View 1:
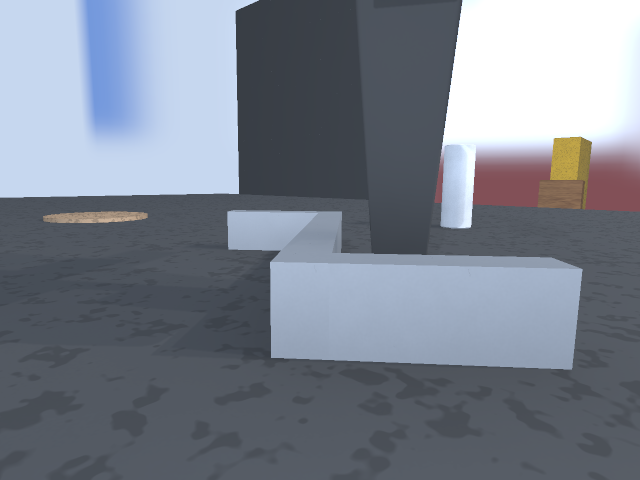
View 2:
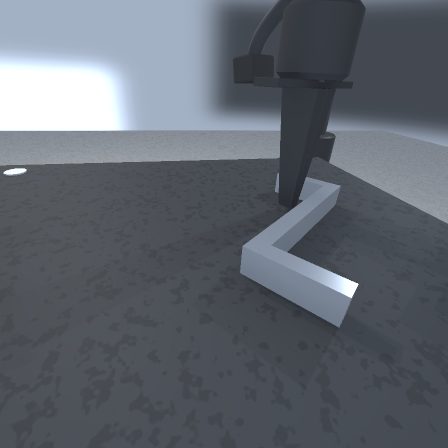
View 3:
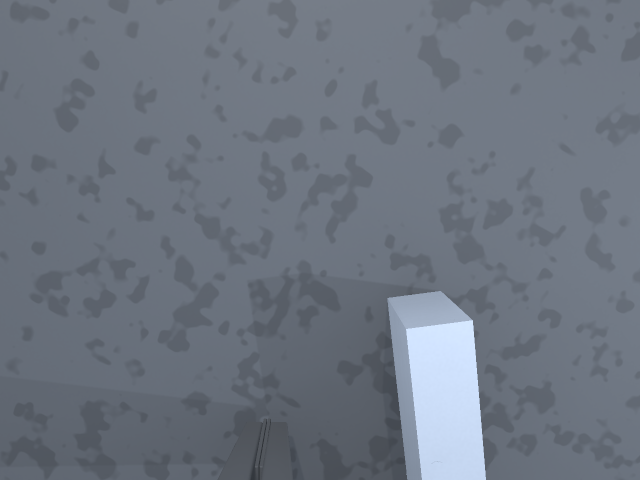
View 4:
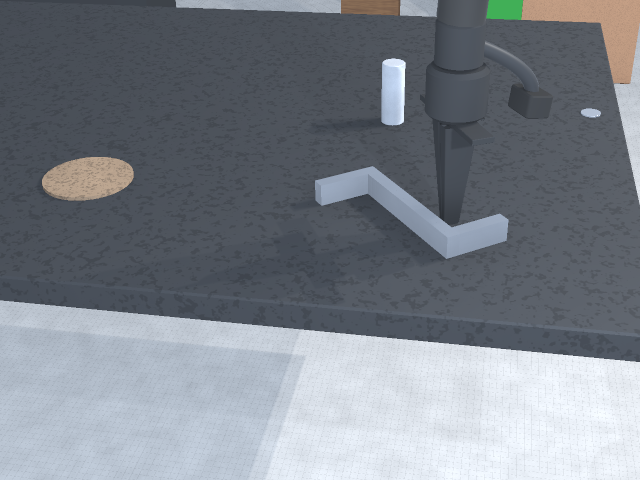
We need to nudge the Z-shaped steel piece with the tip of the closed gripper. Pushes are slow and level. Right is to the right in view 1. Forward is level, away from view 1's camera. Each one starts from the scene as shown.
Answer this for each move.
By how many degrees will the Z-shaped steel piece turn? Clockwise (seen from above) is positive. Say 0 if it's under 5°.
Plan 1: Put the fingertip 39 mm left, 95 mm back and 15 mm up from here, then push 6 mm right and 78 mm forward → 0
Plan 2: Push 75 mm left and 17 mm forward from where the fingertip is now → 33
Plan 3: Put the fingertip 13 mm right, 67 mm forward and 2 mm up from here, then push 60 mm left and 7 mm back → -21
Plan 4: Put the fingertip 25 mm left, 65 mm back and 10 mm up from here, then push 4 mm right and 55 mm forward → 0
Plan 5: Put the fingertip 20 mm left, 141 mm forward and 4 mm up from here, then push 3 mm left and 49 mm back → 0
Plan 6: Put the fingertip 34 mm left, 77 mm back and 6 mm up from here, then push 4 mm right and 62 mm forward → 0
